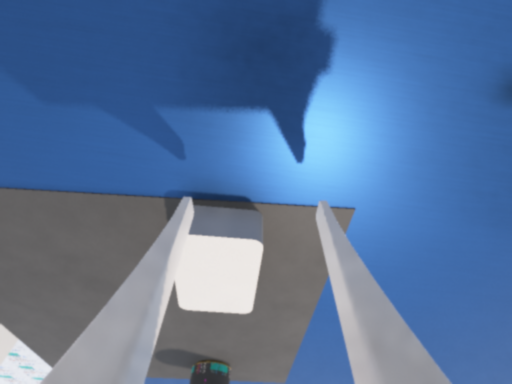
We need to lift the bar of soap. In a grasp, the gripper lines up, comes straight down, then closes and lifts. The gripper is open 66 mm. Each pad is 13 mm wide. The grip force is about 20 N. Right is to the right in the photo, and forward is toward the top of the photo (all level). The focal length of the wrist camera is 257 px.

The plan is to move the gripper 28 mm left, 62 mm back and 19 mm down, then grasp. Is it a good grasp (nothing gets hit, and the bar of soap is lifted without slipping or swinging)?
Yes

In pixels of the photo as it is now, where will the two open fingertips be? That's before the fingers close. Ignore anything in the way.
(173, 251) and (262, 254)

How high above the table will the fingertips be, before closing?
12 mm

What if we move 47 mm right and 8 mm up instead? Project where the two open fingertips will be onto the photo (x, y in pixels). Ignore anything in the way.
(282, 216) and (414, 220)

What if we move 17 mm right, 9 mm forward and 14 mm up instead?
(219, 210) and (361, 214)
